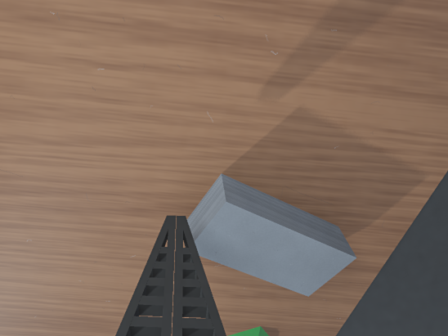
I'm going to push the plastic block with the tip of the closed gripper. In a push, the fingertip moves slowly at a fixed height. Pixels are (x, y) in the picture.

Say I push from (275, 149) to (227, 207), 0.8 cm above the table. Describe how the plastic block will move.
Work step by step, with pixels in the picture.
In the picture, it goes mostly down.
The center of mass is at (267, 238). Projected to the push's height, it's at (265, 234).
The push's line passes left of the center of mass.
Pushing down, left of the center of mass, turns it counterclockwise.
Answer: It slides, and turns counterclockwise by about 15° (seen from above).
